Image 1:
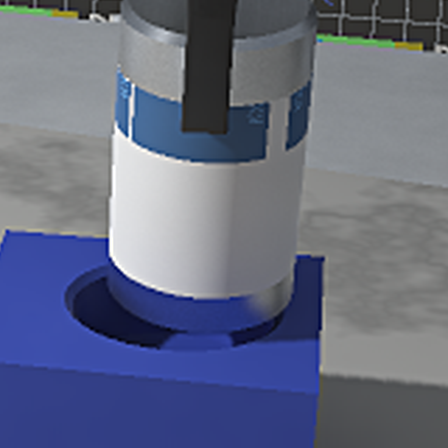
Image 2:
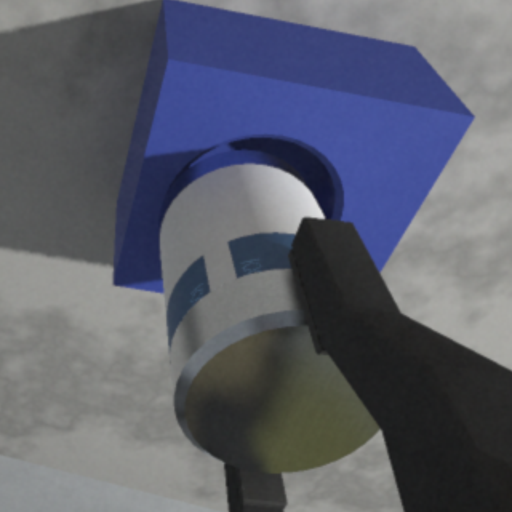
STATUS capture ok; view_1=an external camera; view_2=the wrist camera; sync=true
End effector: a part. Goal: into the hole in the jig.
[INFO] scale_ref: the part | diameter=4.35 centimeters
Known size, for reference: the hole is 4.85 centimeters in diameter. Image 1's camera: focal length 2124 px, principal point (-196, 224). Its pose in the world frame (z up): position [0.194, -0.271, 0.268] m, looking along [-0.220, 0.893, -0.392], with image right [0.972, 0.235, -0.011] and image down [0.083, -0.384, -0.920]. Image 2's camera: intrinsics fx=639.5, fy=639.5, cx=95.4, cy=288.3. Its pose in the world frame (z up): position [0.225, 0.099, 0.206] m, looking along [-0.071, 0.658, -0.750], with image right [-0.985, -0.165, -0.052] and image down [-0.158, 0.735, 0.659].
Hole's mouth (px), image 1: (173, 302)
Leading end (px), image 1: (198, 291)
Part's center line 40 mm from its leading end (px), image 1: (209, 142)
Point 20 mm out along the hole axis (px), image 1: (178, 226)
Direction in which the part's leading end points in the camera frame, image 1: [0.03, 0.87, 0.49]
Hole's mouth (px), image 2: (251, 215)
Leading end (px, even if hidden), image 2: (233, 218)
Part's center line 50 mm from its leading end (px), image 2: (264, 325)
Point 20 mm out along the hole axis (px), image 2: (260, 257)
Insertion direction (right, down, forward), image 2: [0.05, -0.66, 0.75]
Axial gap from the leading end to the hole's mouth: 3.9 mm
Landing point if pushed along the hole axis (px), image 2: (232, 210)
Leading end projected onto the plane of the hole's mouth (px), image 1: (197, 305)

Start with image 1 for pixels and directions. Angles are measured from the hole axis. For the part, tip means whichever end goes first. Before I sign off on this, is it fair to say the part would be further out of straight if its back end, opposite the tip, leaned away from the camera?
No
